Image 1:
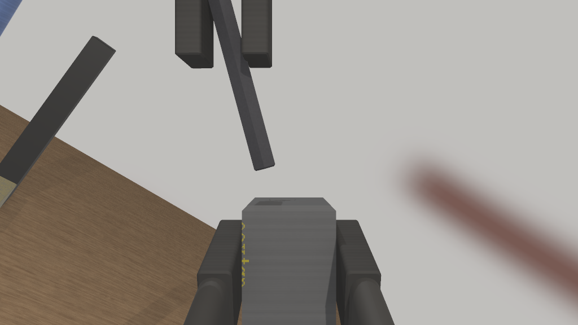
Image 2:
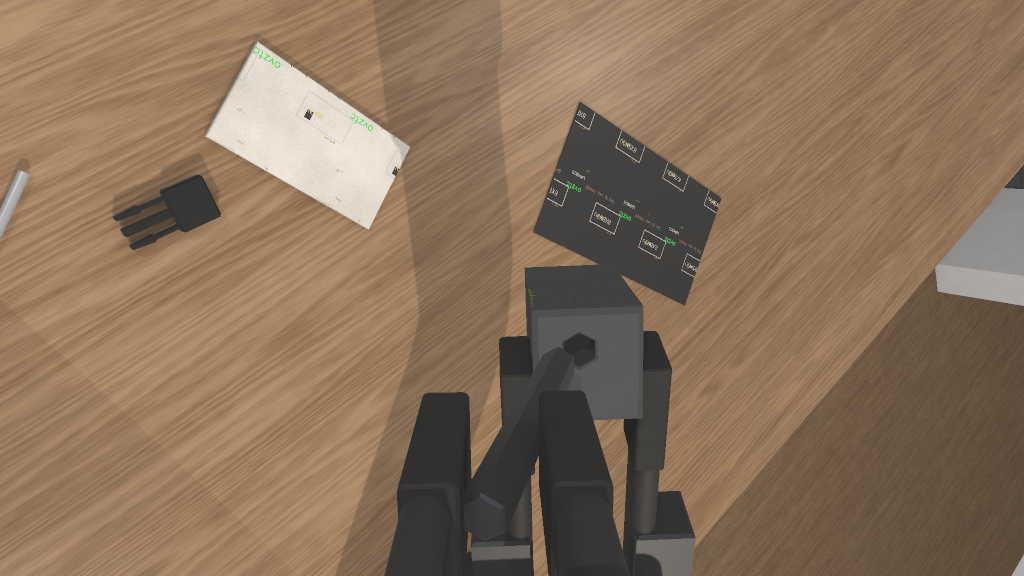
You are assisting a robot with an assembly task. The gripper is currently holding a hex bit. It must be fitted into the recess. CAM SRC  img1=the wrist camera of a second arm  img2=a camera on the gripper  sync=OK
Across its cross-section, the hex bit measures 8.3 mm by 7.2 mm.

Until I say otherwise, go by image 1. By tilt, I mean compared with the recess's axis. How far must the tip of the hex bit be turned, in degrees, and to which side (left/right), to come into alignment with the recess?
15.1 degrees, left

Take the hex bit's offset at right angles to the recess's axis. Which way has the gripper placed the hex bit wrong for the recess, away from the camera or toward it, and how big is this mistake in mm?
Away from the camera, 1.1 mm.

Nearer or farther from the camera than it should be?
farther

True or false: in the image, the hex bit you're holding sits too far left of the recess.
True

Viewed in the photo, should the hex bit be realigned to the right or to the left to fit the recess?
Right
